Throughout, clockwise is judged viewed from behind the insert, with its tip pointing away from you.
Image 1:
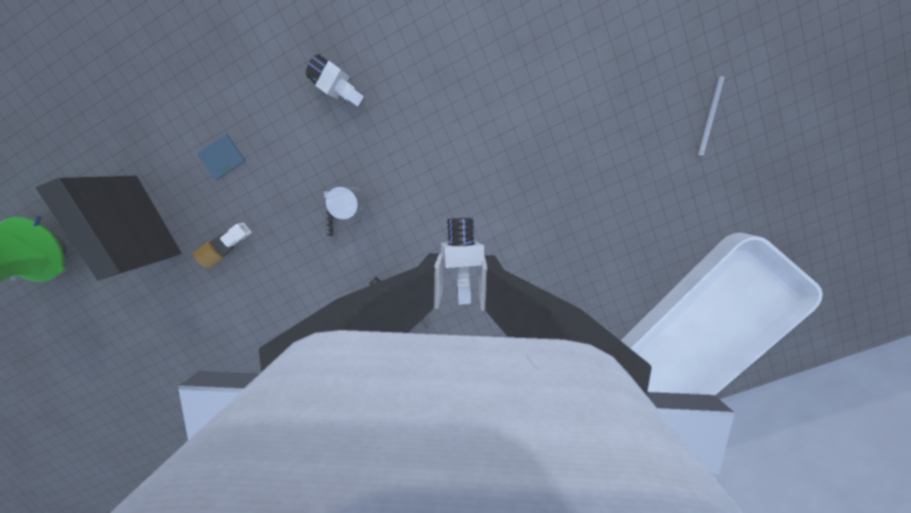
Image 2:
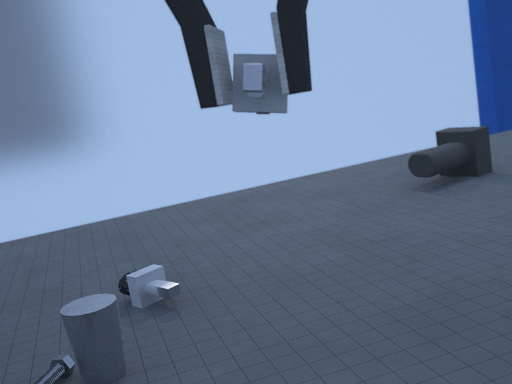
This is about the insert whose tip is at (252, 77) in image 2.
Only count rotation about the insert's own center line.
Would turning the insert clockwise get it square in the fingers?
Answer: Yes
